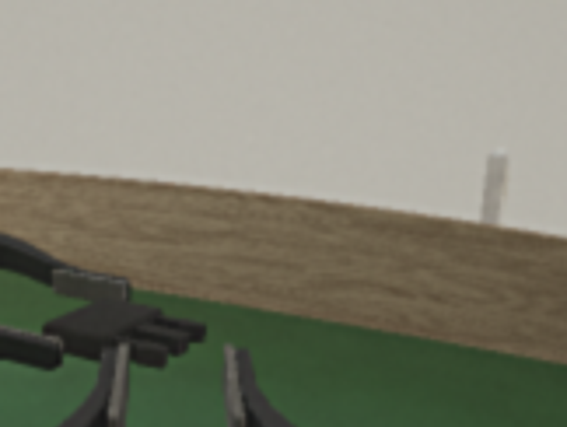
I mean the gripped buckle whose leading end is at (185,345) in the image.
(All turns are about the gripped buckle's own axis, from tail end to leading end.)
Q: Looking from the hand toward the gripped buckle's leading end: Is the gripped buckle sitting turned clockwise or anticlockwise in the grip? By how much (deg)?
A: 13.2° anticlockwise
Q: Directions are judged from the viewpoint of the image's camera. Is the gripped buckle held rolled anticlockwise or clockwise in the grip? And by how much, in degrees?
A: 13.2° clockwise
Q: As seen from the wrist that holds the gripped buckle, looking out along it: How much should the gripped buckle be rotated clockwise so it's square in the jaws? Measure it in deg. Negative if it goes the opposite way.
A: 13.2
